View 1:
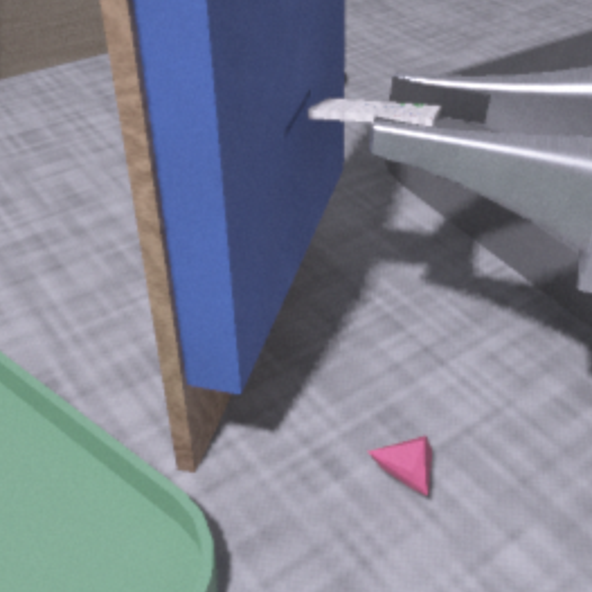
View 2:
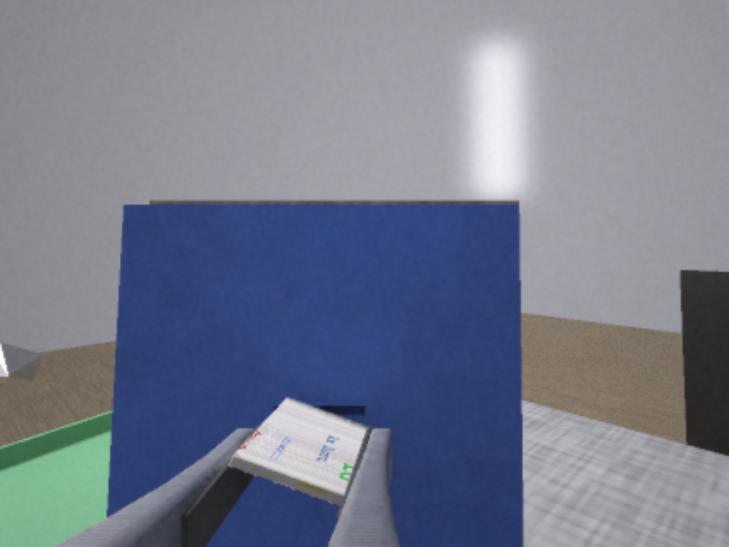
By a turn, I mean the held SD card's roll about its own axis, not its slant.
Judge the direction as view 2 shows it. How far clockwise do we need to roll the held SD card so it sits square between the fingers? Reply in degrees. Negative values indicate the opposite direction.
-20

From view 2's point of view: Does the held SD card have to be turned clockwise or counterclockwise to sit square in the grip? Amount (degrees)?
counterclockwise, 20 degrees

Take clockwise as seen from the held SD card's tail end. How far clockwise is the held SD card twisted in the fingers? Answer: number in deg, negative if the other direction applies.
20

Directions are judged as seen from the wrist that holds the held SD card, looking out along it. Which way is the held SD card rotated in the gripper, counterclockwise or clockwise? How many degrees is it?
clockwise, 20 degrees
